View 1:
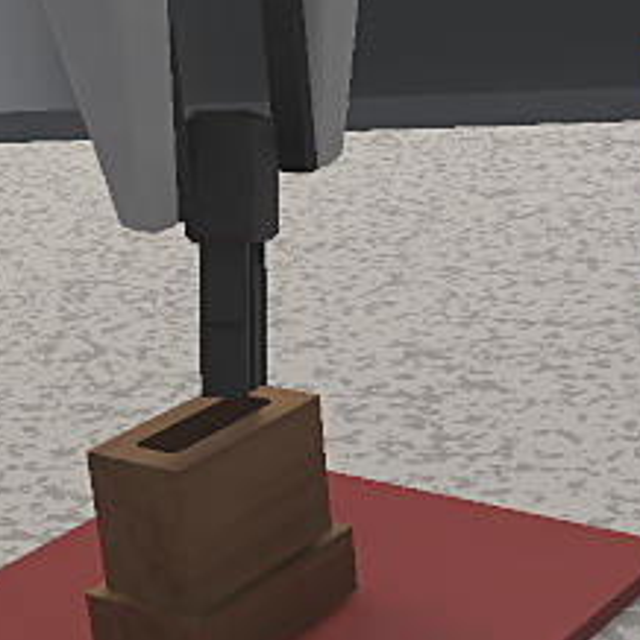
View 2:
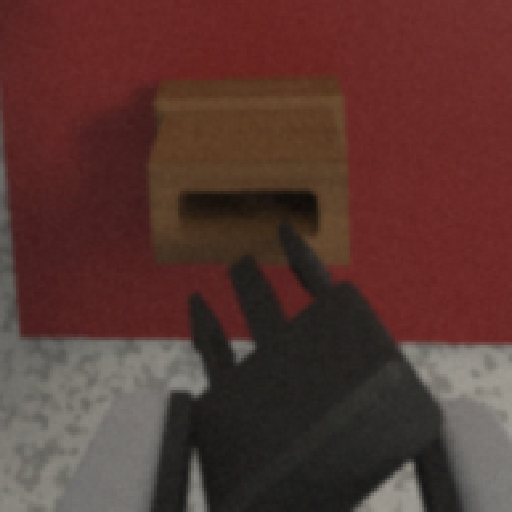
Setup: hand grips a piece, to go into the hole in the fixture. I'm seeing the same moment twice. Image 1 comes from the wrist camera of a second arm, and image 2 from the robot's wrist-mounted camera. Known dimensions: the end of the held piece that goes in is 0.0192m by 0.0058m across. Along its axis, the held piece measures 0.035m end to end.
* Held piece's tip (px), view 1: [235, 390]
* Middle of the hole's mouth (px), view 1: [205, 422]
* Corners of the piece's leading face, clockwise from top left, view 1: [200, 397], [224, 384], [267, 384], [247, 398]
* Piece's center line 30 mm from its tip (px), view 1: [232, 151]
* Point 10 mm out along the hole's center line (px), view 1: [197, 350]
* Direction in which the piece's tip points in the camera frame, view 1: [0.00, 0.99, 0.15]
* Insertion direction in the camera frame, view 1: [0.08, 0.91, 0.40]
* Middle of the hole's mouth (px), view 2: [247, 214]
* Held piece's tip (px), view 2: [248, 275]
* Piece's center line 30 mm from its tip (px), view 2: [317, 440]
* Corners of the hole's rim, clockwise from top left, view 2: [176, 190], [318, 189], [320, 237], [179, 238]
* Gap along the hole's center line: 0.0053 m
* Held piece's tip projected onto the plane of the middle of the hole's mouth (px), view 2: [249, 252]
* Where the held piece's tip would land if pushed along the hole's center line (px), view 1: [239, 429]

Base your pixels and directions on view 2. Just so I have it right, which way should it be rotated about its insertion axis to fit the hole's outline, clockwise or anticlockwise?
Clockwise

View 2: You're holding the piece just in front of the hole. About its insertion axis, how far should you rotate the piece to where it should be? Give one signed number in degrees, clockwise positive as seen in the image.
+31°

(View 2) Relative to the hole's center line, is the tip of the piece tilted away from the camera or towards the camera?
Away

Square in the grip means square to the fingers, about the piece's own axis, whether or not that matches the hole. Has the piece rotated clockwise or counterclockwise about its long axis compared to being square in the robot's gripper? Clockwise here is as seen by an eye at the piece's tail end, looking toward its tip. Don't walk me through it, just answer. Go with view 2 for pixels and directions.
Counterclockwise

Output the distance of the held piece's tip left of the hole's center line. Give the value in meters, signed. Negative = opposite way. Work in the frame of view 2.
-0.0004

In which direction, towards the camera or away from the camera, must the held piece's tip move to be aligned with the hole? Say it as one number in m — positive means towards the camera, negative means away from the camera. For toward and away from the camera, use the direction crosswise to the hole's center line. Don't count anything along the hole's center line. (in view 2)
0.0058
